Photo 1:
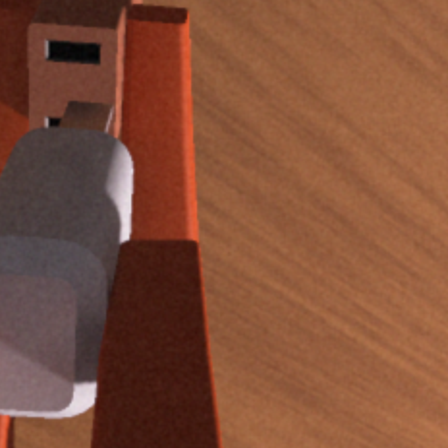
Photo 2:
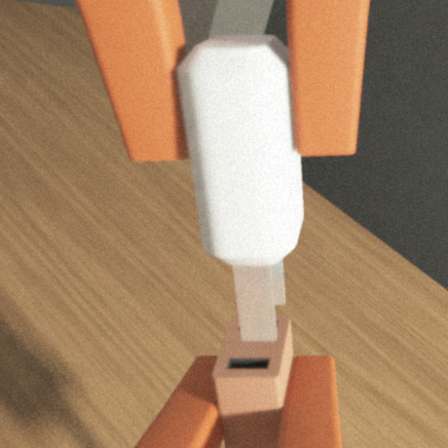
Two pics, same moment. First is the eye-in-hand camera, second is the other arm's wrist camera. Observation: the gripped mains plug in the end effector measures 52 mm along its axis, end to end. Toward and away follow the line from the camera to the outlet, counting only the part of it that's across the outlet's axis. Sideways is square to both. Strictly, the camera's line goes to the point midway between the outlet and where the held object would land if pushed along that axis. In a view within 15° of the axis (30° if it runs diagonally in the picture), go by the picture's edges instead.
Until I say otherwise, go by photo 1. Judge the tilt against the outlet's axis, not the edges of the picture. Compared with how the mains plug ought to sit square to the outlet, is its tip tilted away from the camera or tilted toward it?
Away from the camera
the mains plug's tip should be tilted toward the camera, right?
yes
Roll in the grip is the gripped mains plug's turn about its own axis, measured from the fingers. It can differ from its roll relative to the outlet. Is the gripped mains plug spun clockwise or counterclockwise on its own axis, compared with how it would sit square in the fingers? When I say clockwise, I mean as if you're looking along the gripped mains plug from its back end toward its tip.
clockwise
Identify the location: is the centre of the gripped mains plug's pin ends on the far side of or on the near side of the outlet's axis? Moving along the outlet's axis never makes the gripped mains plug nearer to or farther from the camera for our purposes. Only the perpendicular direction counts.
far side
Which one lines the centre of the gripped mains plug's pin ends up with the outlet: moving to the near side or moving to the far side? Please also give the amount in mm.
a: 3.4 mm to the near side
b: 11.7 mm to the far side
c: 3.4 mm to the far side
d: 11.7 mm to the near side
a
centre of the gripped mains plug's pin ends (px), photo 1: [89, 146]
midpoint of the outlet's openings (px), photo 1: [72, 91]
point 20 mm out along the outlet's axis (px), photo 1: [51, 151]
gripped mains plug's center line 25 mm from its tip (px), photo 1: [64, 226]
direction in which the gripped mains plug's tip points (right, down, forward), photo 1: [-0.04, -0.38, 0.93]
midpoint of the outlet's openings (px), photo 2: [253, 343]
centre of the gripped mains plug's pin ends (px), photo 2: [265, 321]
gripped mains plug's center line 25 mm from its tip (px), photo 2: [253, 201]
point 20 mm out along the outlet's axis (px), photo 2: [243, 261]
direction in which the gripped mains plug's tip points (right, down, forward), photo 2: [0.00, 0.89, 0.47]
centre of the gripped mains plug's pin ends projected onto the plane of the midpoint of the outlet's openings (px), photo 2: [269, 357]
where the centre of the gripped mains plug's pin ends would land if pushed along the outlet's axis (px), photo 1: [97, 119]
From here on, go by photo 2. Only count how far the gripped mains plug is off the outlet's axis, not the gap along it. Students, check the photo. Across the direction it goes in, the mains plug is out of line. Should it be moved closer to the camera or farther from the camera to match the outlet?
Farther
